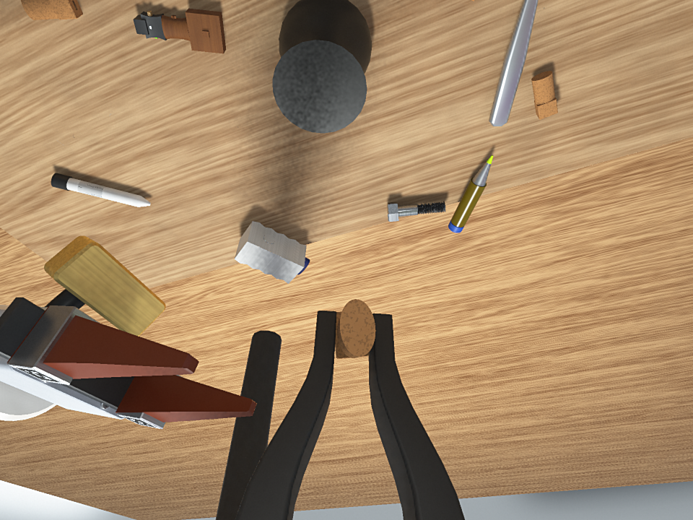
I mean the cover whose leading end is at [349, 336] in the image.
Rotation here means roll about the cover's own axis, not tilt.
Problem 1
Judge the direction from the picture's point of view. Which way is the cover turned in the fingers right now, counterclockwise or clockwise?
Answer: Counterclockwise
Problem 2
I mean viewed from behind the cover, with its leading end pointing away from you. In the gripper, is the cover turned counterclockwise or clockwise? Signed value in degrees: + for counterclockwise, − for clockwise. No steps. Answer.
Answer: 8
